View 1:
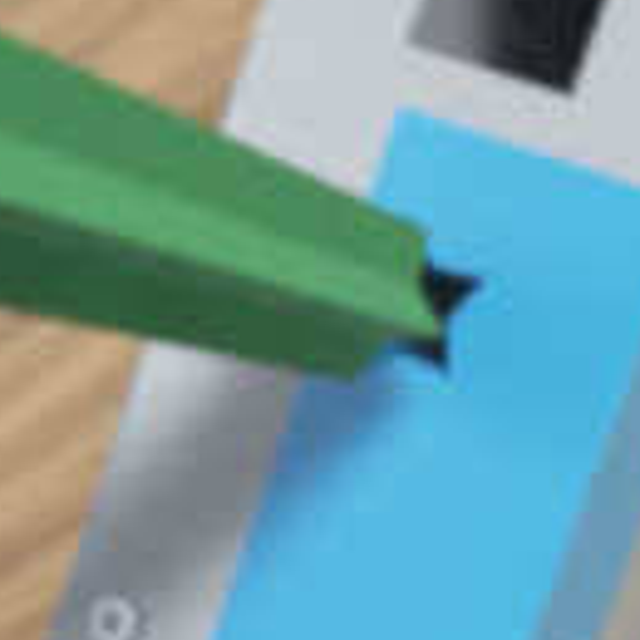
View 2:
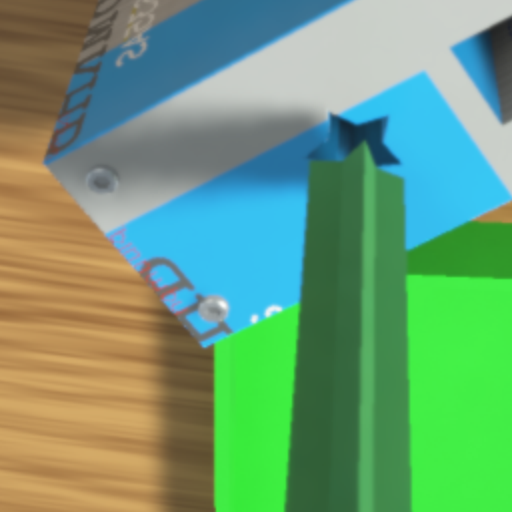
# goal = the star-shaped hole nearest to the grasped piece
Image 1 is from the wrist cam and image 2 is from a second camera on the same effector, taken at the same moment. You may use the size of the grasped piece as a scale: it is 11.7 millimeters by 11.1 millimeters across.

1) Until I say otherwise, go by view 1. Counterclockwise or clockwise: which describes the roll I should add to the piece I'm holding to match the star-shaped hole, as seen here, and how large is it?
Clockwise, 28°.
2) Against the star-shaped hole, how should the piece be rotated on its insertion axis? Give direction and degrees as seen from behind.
Clockwise 28°
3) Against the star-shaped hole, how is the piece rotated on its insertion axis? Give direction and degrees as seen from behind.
Anticlockwise 28°
